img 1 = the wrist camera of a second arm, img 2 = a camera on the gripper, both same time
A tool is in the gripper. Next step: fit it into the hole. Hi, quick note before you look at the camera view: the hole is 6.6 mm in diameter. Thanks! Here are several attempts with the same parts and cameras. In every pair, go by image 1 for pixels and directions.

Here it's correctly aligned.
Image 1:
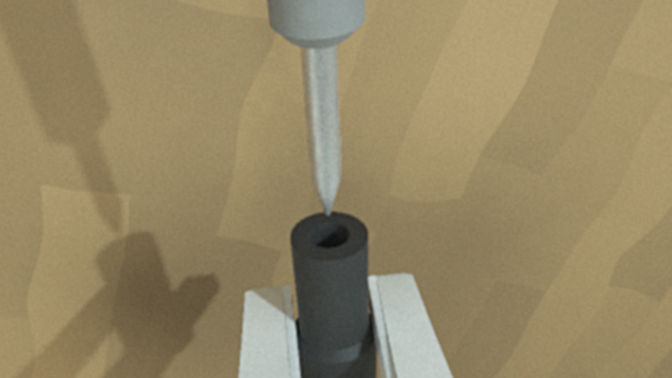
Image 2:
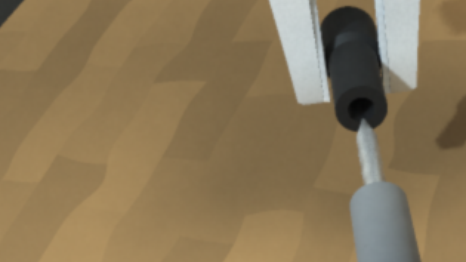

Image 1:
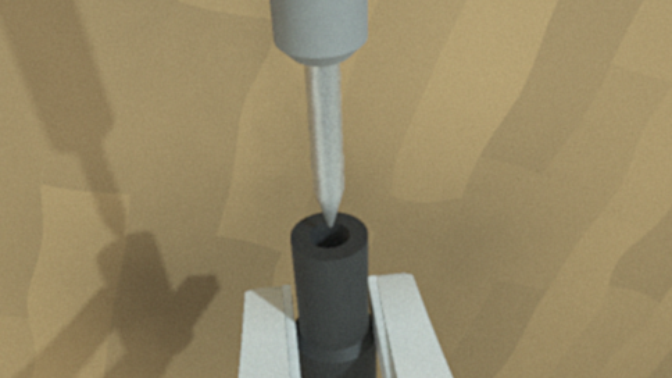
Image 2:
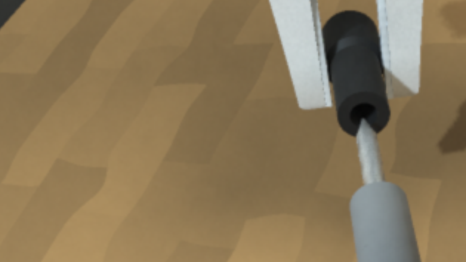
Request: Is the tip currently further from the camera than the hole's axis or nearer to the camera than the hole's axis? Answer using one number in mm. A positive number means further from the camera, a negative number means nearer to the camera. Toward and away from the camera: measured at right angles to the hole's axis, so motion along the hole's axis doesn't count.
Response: 0.0

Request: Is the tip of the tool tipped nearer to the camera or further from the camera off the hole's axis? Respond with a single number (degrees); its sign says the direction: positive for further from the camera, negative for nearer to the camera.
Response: 0

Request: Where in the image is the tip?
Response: (330, 225)

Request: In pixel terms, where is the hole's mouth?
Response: (329, 235)

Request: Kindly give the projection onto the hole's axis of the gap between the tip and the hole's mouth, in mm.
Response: 1.9 mm

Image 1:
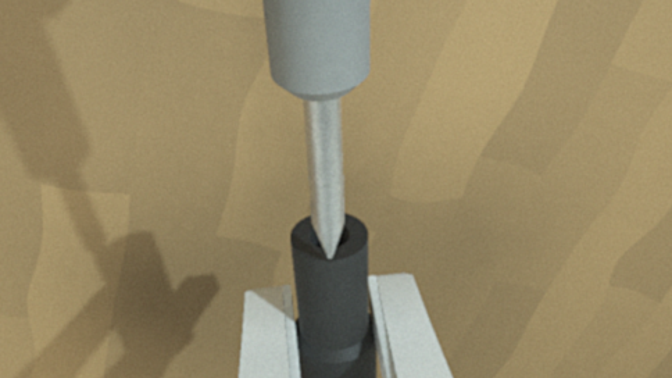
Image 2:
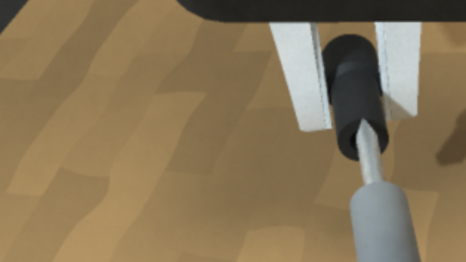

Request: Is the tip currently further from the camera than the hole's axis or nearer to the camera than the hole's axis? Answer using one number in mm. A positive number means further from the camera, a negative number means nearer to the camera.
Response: -6.6

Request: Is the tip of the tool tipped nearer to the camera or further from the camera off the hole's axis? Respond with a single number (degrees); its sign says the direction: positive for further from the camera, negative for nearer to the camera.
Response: +1

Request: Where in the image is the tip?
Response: (330, 257)

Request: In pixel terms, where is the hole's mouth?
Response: (329, 235)

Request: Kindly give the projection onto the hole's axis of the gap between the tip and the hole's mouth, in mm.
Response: 1.1 mm
